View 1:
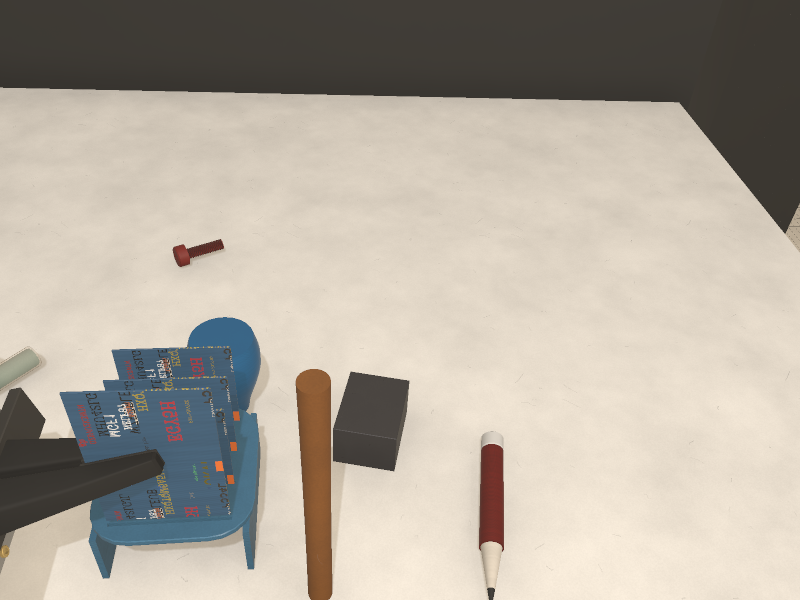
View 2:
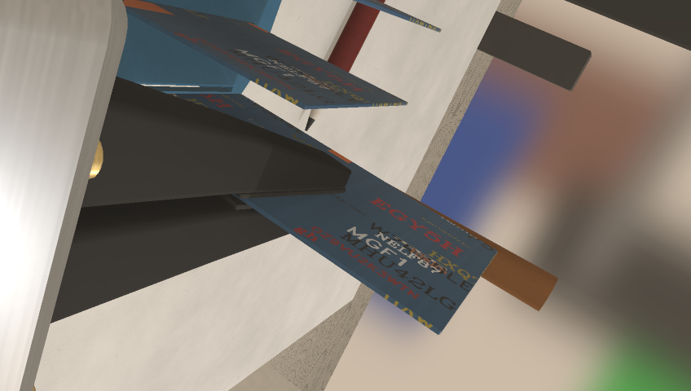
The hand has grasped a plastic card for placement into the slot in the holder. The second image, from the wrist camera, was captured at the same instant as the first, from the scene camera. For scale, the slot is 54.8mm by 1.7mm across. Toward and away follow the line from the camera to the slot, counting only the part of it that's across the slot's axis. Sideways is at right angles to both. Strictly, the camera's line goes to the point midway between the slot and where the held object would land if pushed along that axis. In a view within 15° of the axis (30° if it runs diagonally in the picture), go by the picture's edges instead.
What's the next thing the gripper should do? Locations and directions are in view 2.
It's lined up and straight, so guide it straight in.
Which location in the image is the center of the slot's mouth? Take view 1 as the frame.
(170, 521)
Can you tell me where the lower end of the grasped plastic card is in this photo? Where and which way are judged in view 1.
(169, 517)
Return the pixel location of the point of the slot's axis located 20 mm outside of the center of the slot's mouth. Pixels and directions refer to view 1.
(163, 494)
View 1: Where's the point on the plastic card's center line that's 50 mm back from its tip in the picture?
(151, 449)
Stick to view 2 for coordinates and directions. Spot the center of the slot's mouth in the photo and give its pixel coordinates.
(167, 88)
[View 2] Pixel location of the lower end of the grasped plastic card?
(177, 94)
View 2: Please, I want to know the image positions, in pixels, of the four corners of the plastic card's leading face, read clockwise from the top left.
(96, 92), (238, 93), (236, 96), (95, 96)
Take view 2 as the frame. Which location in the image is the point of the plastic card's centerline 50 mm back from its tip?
(336, 196)
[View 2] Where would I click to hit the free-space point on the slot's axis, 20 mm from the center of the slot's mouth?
(226, 122)
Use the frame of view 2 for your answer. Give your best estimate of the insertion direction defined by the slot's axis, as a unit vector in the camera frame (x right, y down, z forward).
[-0.82, -0.48, 0.31]
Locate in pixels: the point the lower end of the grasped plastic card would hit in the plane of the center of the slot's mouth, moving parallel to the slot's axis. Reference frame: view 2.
(167, 88)
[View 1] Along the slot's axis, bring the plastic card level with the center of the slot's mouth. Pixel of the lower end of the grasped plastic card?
(170, 521)
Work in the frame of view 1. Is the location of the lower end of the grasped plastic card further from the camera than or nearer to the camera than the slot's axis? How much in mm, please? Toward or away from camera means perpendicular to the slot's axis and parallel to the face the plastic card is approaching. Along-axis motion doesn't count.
nearer, 0.2 mm
